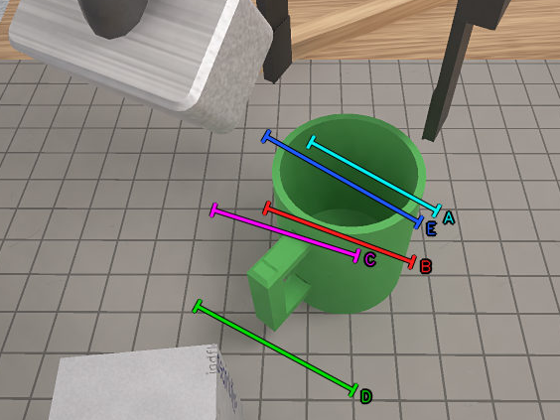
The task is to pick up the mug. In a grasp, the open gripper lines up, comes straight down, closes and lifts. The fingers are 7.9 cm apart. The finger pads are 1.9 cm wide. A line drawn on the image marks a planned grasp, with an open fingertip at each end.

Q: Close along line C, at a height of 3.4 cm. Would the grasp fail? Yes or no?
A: No
